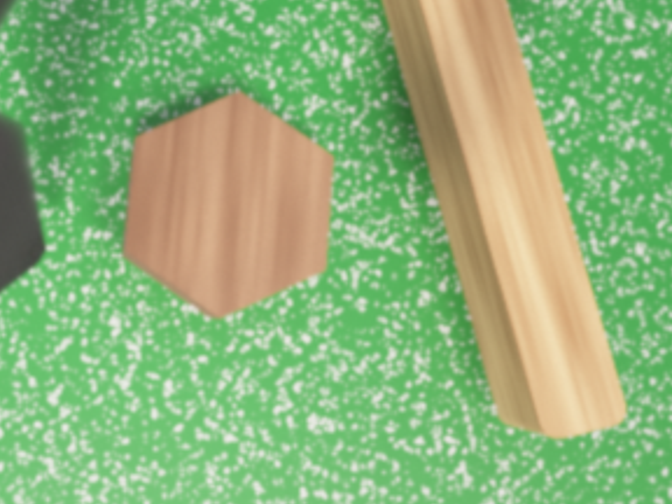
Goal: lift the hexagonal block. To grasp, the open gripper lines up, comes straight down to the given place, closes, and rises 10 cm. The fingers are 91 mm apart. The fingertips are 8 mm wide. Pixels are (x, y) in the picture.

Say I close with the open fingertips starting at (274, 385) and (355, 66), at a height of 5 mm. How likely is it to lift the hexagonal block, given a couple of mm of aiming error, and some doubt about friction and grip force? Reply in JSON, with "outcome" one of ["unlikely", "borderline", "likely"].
{"outcome": "borderline"}
